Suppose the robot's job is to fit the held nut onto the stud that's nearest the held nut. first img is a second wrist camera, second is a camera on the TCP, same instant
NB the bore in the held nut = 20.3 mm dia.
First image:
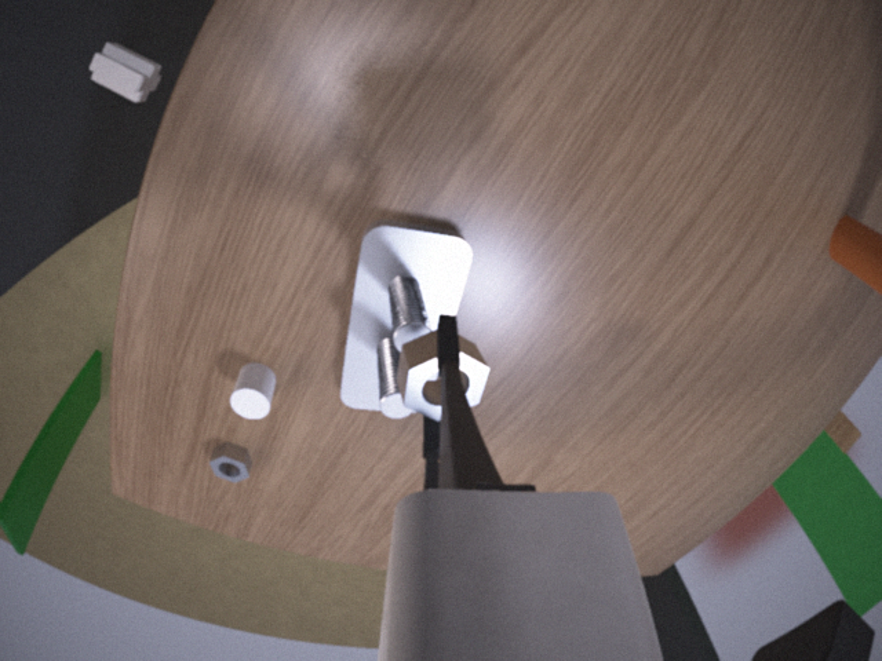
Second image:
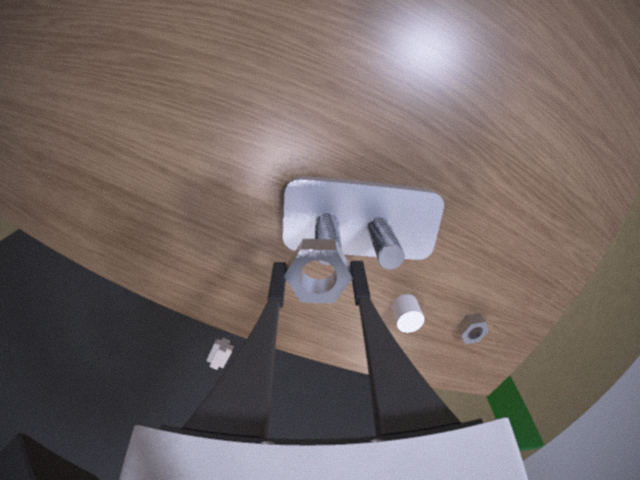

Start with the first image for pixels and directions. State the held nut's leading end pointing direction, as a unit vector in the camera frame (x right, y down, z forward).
[-0.24, -0.55, 0.80]

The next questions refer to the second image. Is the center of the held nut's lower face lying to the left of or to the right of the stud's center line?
Left

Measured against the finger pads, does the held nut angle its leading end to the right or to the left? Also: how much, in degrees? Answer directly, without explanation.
Right, 1 degree

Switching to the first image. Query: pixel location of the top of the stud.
[413, 339]

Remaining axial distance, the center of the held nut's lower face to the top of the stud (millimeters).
25 mm

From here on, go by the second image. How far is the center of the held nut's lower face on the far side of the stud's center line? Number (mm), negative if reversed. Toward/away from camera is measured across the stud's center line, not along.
-6

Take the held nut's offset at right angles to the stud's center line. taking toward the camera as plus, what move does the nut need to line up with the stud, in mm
-6 mm

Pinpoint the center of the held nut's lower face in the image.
[318, 264]

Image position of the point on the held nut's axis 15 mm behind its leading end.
[318, 275]

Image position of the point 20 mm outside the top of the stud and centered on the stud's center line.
[328, 268]

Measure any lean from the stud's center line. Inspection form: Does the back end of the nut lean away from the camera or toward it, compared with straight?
The back end leans 6° toward the camera.

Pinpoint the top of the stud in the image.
[328, 253]

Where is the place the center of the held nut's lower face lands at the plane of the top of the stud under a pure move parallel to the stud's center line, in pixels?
[318, 245]

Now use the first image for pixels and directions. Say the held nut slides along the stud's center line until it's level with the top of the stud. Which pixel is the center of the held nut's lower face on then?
[428, 329]

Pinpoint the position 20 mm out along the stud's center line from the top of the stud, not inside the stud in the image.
[418, 365]

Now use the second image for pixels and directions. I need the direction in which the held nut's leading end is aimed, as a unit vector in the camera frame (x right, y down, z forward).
[0.02, -0.34, 0.94]

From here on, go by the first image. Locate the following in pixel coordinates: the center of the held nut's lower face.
[435, 361]
